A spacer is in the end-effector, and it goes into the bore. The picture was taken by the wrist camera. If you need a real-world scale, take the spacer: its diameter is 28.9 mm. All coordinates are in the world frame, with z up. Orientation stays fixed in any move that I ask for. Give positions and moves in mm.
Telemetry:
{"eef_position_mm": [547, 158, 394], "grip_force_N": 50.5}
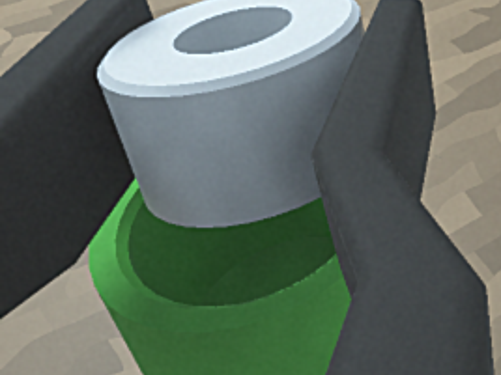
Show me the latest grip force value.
50.5 N
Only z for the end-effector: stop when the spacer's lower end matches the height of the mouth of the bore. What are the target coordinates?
[547, 158, 384]
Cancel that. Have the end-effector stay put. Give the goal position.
[547, 158, 394]
